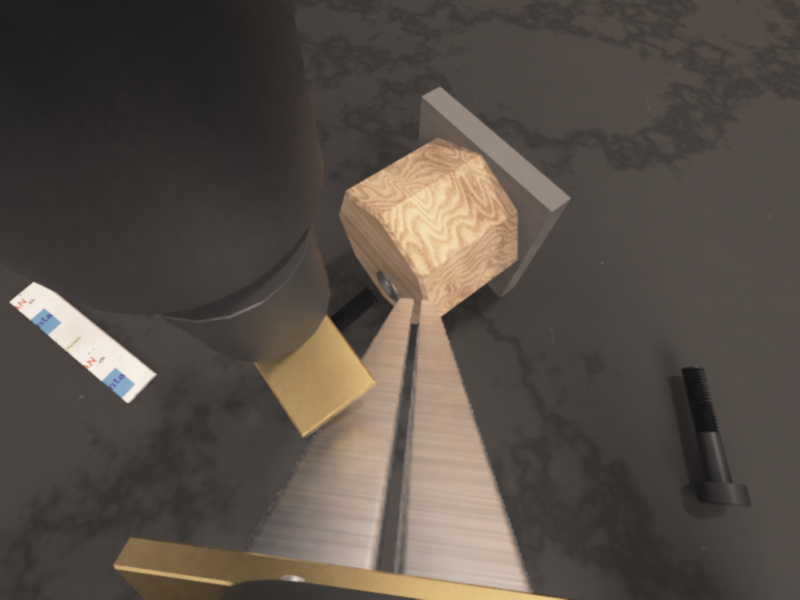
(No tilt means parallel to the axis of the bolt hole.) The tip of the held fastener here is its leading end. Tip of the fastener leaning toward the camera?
No
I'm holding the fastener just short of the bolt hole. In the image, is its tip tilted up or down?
Up
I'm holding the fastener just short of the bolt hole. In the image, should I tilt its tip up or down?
Down
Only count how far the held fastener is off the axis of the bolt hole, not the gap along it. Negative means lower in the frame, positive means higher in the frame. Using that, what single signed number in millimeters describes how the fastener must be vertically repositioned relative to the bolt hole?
-1 mm
